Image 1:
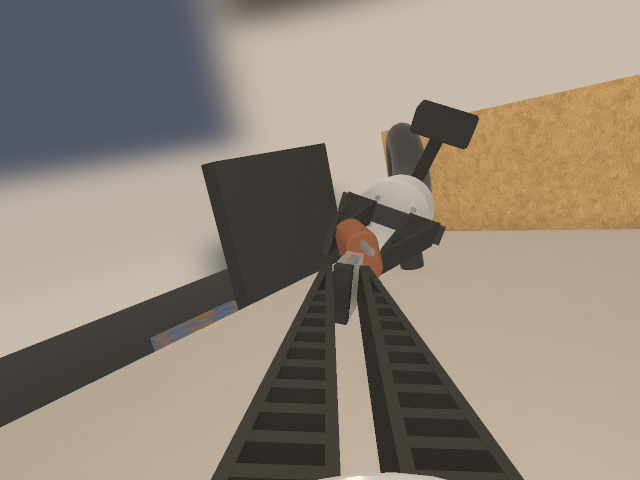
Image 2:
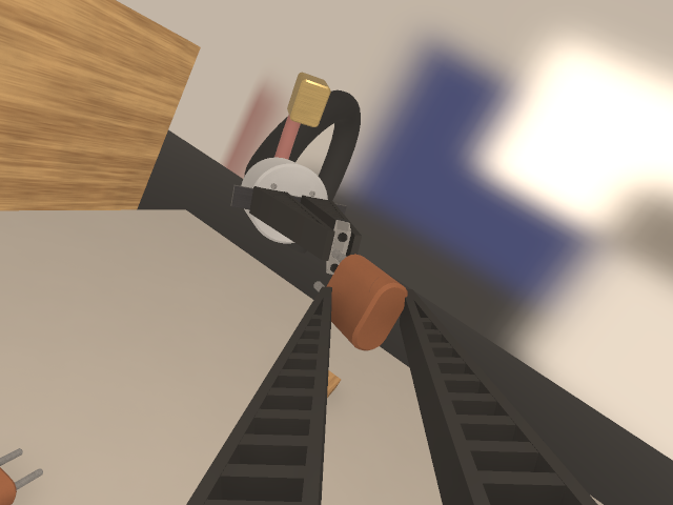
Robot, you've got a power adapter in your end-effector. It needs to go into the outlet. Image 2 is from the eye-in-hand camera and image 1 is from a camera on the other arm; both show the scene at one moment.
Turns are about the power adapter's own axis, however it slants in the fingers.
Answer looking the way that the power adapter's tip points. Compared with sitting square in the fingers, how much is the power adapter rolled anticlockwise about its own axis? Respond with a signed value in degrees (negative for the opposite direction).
-32
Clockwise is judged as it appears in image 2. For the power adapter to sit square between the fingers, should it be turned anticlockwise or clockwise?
Anticlockwise
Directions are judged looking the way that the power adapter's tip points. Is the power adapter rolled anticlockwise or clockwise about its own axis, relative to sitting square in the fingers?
Clockwise
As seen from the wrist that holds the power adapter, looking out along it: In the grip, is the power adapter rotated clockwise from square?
Yes
